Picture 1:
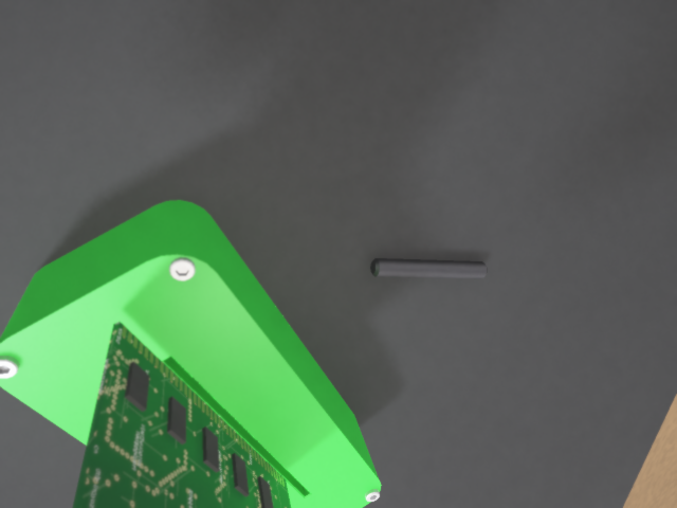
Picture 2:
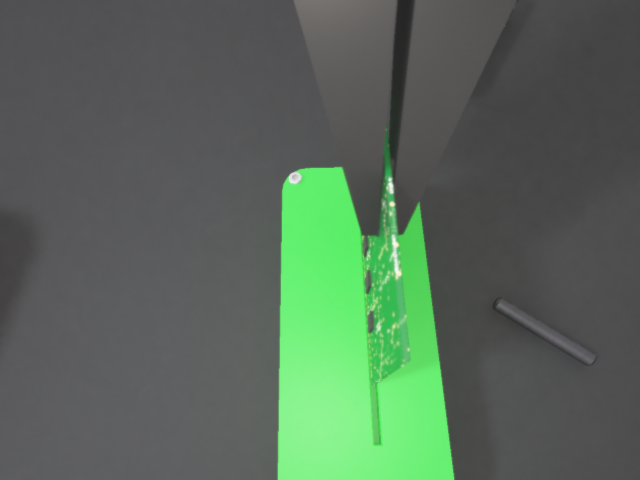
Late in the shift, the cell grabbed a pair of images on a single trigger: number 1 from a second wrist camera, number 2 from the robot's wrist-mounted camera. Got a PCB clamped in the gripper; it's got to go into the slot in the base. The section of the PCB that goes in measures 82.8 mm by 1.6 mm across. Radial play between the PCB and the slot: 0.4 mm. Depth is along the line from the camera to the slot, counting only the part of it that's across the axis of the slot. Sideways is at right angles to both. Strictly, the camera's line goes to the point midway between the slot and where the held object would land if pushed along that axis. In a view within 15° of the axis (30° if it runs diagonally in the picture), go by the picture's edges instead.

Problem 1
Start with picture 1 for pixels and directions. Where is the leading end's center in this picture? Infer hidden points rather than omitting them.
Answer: [215, 415]

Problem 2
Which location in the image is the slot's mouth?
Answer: [249, 439]

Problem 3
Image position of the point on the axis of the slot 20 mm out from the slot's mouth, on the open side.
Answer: [257, 500]

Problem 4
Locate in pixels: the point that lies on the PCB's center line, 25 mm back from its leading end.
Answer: [220, 498]

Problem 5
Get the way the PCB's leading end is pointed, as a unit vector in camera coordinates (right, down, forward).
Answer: [-0.27, -0.49, 0.83]

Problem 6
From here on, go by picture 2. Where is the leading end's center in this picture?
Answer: [366, 272]

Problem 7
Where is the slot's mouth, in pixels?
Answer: [369, 321]

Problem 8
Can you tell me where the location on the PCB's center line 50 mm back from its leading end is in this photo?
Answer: [383, 215]

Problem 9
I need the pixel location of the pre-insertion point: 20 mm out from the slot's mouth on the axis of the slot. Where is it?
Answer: [375, 308]

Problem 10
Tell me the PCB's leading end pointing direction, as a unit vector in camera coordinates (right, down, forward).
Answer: [0.00, 0.39, 0.92]

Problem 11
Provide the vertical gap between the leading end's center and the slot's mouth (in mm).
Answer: 2.7 mm

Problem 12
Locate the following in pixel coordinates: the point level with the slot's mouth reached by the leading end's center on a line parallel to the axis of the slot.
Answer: [365, 274]

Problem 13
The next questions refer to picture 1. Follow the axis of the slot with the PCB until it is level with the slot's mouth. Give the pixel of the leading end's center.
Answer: [214, 408]

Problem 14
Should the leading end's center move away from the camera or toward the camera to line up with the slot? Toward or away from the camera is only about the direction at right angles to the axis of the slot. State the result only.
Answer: Away

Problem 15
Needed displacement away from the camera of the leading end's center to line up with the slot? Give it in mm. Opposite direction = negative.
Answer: +16.3

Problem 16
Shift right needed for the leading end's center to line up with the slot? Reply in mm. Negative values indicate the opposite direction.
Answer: +9.0

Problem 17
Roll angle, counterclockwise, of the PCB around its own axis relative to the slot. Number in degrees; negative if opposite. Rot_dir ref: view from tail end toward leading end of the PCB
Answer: 0.0

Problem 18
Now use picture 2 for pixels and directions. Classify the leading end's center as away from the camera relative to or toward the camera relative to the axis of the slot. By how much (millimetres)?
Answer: Away, 17.0 mm

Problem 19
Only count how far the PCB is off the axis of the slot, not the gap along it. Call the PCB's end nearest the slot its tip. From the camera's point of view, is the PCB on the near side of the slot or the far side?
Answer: The far side.
